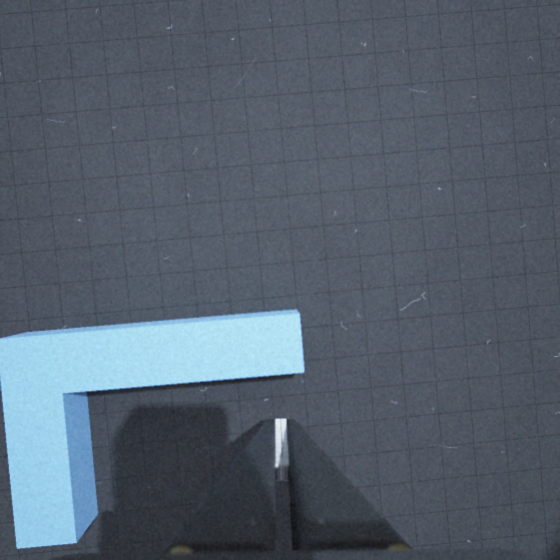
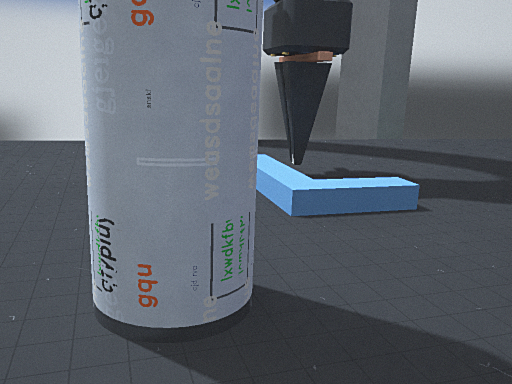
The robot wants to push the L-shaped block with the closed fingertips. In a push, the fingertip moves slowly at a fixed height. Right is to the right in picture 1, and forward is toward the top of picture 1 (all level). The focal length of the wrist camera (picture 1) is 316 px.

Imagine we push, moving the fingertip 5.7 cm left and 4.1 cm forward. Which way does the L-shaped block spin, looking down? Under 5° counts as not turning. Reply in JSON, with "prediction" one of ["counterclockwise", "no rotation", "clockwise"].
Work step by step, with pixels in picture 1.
The push goes from [280, 424] to [145, 328].
In picture 1, it goes mostly left.
The center of mass is at [123, 387].
The push's line passes above the center of mass.
Pushing left, above the center of mass, turns it counterclockwise.
Answer: {"prediction": "counterclockwise"}

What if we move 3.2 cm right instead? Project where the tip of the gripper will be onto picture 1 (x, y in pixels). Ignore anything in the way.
[355, 424]

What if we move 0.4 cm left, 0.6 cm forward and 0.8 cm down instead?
[272, 403]

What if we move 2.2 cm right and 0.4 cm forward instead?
[331, 415]

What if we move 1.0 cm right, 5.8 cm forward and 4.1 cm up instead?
[317, 294]

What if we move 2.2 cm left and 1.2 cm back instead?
[228, 453]
